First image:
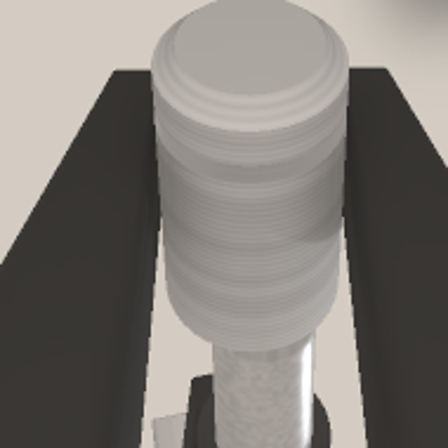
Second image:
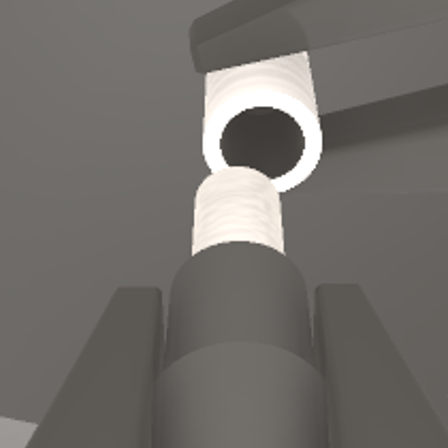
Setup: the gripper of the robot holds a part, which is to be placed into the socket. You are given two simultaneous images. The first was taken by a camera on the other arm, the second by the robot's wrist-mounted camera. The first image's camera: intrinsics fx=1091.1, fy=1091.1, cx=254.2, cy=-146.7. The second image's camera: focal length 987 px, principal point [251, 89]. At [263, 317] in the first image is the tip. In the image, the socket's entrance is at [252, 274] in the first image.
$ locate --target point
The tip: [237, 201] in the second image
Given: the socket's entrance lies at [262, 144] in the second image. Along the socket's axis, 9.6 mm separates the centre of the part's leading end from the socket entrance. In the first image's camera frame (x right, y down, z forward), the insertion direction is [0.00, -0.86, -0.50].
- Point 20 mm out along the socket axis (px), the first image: [253, 424]
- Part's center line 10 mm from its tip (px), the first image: [263, 388]
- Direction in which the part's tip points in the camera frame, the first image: [0.00, -0.86, -0.50]
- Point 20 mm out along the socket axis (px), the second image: [268, 243]
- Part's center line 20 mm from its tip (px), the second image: [238, 321]
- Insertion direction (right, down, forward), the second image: [-0.02, -0.44, 0.90]
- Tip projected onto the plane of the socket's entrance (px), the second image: [236, 156]
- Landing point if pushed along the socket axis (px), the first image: [263, 241]
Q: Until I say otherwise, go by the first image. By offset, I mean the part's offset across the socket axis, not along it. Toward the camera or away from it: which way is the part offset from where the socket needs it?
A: Away
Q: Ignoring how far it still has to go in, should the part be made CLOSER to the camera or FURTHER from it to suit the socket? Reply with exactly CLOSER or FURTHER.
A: CLOSER
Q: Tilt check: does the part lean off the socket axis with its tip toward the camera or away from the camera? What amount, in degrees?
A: 0°
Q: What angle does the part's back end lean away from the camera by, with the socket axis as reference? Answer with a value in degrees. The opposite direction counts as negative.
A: 0
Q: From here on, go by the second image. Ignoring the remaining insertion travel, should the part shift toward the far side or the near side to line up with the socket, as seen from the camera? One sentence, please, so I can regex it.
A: It should shift toward the near side.
